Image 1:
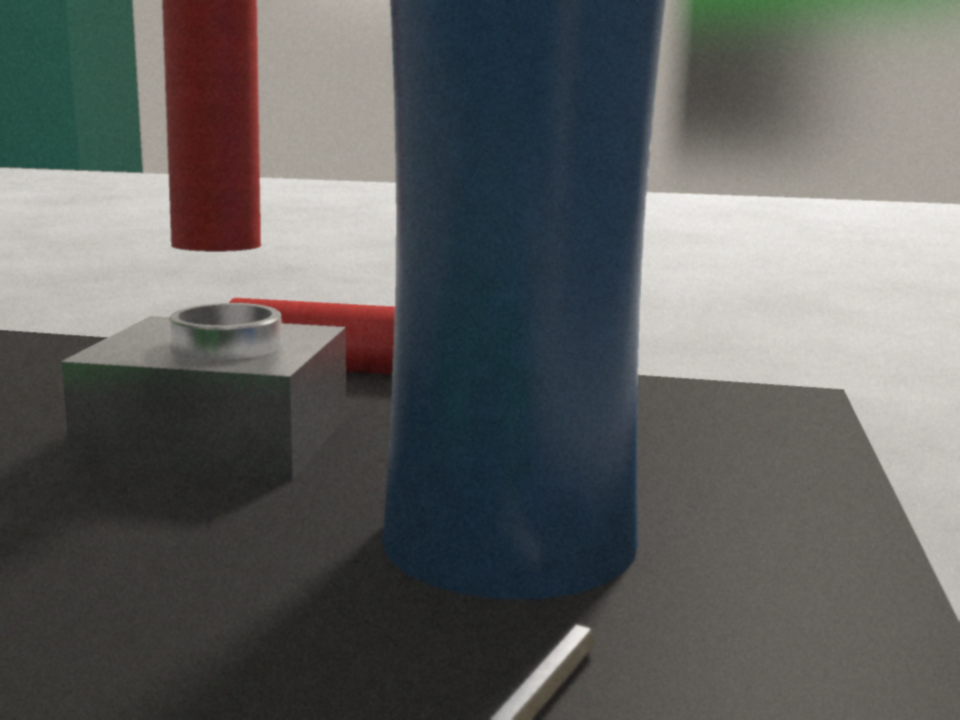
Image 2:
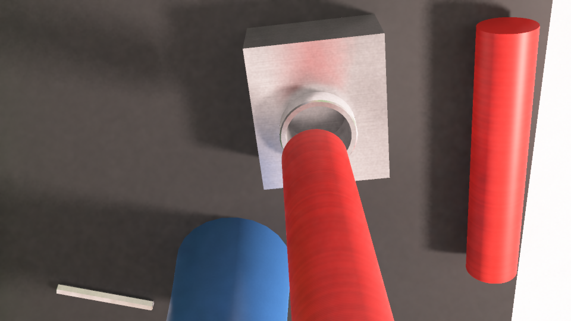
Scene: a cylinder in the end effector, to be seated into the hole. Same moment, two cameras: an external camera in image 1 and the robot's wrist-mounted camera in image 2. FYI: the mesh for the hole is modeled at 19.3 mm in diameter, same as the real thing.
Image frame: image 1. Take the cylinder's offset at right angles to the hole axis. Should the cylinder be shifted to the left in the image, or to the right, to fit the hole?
It should be shifted to the right.
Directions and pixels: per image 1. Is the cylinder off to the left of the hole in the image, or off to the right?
It's off to the left.
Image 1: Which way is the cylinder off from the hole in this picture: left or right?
left
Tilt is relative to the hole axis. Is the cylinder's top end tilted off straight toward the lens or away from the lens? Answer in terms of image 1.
Away from the lens, 1.8 degrees.
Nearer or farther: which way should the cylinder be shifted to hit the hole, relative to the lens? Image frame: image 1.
Farther
